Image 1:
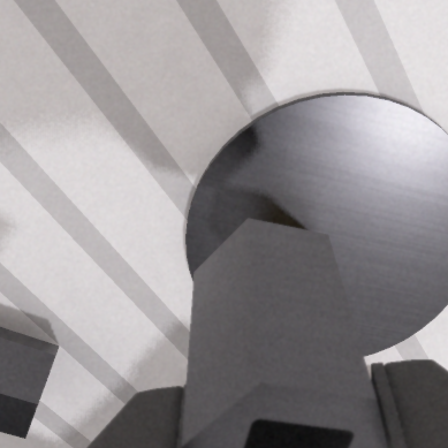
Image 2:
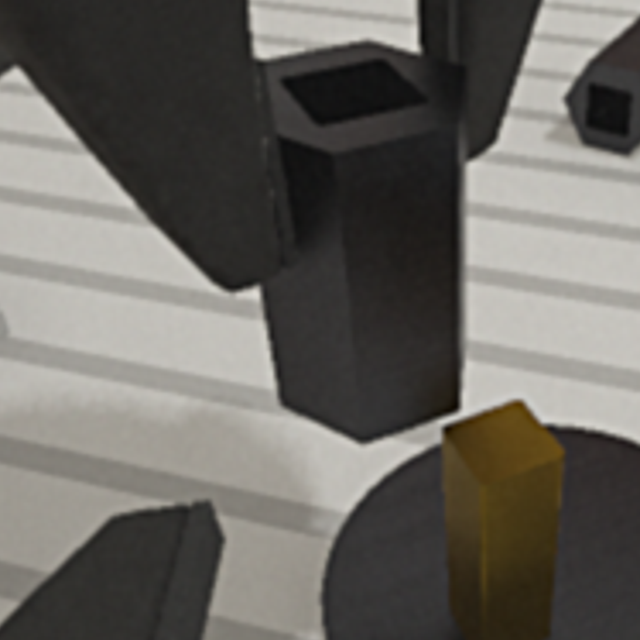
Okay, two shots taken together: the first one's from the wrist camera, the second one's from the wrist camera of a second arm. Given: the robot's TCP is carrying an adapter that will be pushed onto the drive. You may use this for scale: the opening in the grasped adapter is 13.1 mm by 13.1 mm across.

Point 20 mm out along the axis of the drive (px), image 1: (312, 424)
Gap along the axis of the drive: 3.0 mm
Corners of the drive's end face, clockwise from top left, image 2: (438, 425), (521, 396), (567, 454), (481, 487)
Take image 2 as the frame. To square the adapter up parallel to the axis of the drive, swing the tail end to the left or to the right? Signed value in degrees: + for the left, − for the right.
1
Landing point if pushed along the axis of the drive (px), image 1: (270, 276)
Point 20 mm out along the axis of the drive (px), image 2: (503, 320)
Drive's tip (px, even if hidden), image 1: (302, 353)
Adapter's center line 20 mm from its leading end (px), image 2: (366, 253)
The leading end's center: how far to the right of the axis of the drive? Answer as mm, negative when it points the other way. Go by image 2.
-16.7
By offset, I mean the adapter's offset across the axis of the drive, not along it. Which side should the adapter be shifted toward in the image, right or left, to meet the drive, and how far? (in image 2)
Right, 16.7 mm
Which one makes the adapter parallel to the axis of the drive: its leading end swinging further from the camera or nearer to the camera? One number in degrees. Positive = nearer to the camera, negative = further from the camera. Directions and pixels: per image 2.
0
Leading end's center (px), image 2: (376, 376)
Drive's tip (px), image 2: (502, 440)
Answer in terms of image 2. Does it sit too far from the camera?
Yes.
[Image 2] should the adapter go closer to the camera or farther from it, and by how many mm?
closer to the camera, 10.5 mm
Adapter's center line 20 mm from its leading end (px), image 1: (279, 355)
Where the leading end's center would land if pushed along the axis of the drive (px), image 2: (377, 392)
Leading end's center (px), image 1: (271, 285)
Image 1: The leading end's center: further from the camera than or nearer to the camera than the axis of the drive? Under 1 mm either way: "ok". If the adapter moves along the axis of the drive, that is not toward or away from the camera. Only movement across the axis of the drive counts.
Nearer
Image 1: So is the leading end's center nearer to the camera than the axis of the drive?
Yes
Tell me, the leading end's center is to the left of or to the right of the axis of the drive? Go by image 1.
Left
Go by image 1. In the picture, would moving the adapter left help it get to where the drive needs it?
No
